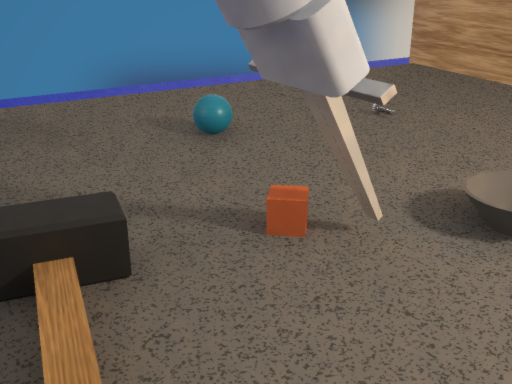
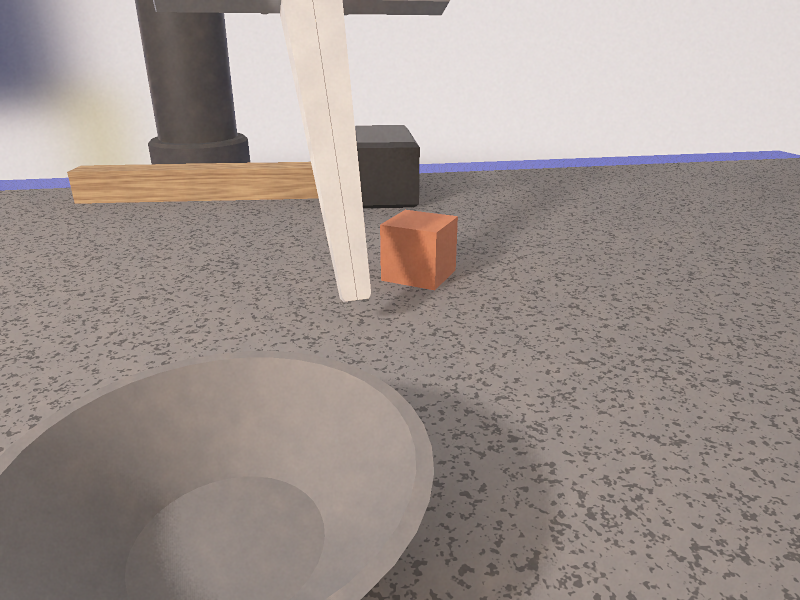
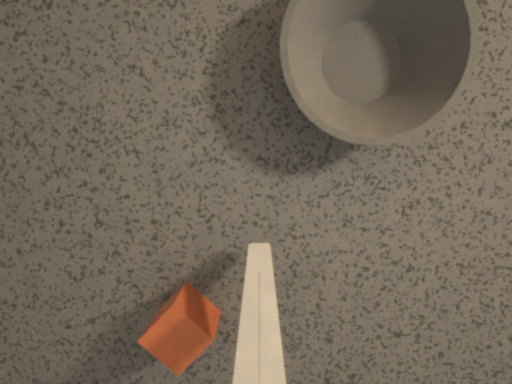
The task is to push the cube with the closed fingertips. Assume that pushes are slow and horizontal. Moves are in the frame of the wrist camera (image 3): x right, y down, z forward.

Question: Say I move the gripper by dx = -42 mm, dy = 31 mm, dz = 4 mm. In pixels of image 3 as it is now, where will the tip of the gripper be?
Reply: (183, 299)

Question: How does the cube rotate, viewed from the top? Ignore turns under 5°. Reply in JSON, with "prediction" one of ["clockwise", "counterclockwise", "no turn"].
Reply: {"prediction": "counterclockwise"}
